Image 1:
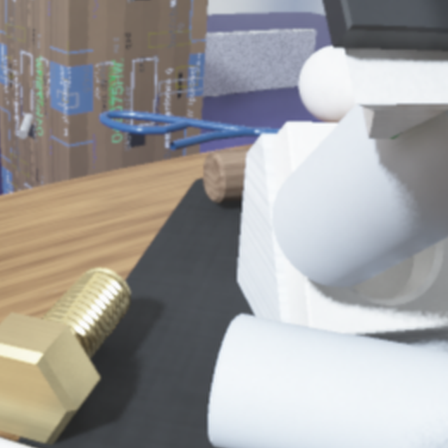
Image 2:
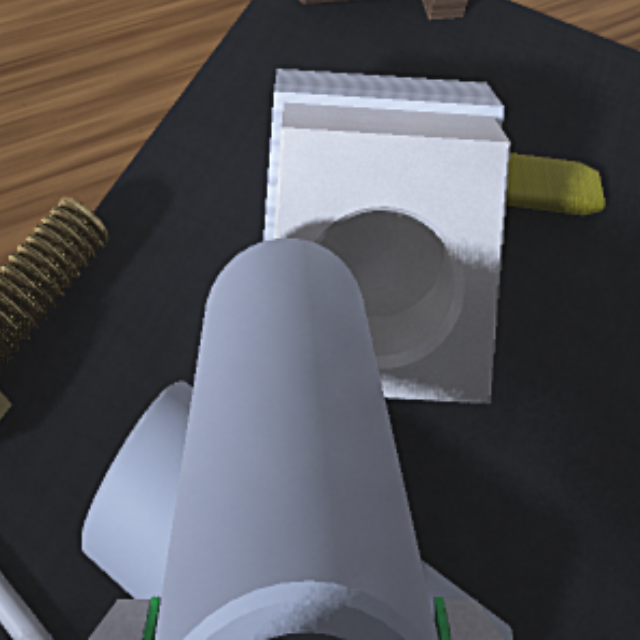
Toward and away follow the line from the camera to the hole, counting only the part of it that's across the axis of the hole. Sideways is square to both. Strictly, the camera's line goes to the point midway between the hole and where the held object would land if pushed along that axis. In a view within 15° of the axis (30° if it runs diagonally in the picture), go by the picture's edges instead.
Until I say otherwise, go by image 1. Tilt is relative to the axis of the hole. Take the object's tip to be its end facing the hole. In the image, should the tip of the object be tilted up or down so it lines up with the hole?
up

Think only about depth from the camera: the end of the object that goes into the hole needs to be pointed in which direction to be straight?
Away from the camera

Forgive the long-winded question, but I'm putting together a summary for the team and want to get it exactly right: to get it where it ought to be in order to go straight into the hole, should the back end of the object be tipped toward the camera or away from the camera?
Toward

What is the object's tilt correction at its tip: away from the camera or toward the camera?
The tip needs 4° away from the camera.

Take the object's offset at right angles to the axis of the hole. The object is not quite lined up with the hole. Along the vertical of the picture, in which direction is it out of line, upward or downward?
Upward

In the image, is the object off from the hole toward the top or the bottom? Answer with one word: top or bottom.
top

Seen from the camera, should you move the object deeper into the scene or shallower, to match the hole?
Deeper
